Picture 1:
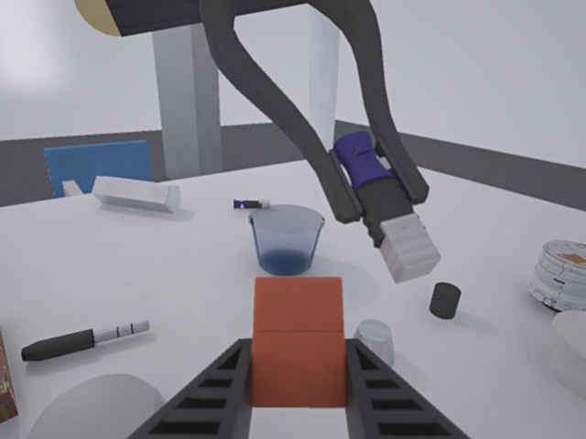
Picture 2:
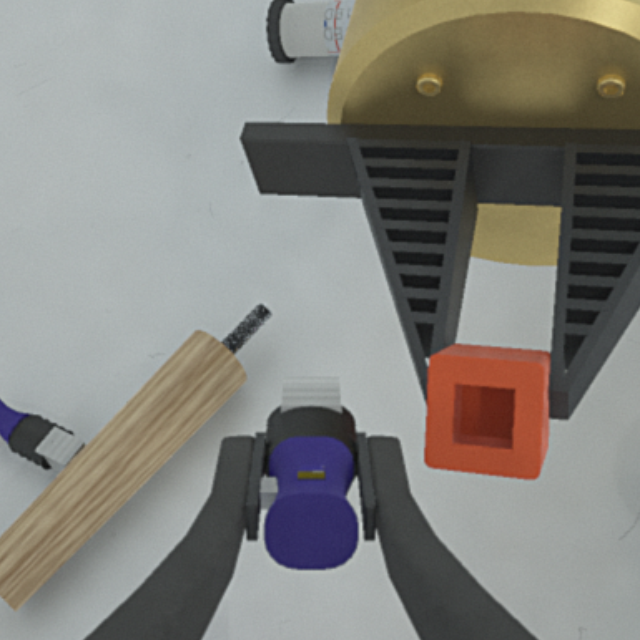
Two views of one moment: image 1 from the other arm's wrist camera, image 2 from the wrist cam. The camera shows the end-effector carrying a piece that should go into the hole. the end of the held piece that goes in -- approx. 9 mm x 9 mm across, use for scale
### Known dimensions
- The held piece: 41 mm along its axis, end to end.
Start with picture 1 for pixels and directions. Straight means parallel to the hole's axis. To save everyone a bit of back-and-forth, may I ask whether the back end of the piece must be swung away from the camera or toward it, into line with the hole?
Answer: Toward

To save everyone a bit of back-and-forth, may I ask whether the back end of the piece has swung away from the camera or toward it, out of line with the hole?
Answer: Away

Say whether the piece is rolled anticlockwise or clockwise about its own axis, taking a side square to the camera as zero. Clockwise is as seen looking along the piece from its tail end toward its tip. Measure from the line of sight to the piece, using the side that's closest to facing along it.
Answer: Anticlockwise

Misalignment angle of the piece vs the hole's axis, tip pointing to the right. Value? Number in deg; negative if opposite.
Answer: 19
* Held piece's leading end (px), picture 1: [418, 272]
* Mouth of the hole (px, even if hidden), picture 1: [298, 282]
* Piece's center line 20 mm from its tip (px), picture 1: [381, 203]
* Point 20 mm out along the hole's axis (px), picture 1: [298, 200]
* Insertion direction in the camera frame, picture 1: [0.00, 0.95, -0.31]
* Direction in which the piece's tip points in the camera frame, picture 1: [0.28, 0.81, -0.51]
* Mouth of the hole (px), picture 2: [483, 416]
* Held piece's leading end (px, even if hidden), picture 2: [311, 401]
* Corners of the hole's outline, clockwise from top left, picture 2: [454, 383], [514, 389], [512, 450], [451, 443]
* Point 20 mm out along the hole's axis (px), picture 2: [466, 437]
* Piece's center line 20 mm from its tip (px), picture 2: [311, 455]
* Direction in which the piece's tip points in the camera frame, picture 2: [0.00, -0.18, 0.98]
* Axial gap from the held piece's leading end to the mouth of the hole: 2.4 mm
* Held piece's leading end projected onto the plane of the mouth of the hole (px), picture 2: [315, 399]
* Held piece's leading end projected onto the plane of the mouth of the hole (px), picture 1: [419, 282]

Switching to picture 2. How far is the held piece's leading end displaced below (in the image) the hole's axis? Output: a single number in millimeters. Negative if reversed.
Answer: -1.6

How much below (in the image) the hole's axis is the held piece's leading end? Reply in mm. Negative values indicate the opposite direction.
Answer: -1.6

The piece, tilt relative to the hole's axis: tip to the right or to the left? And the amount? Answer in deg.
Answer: Left, 16°

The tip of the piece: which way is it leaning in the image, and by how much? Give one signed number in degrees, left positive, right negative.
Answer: 16°
